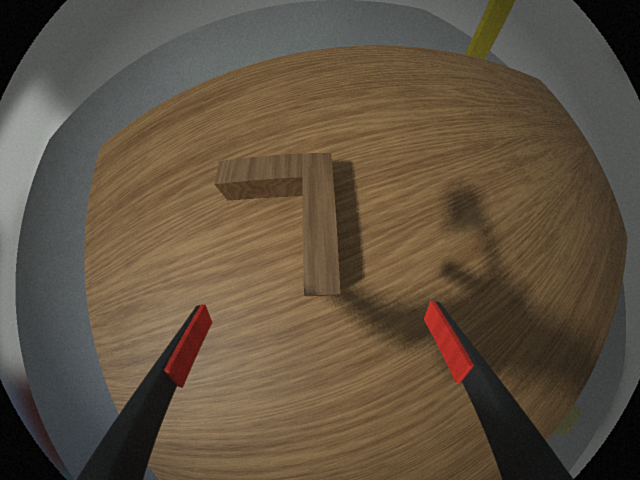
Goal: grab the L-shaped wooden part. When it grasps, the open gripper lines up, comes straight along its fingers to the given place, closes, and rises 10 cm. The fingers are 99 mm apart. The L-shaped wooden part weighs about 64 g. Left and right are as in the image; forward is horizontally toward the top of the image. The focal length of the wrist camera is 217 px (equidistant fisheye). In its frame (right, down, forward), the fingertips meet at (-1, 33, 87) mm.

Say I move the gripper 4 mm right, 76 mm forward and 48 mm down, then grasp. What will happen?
It's held firmly, and lifts cleanly.
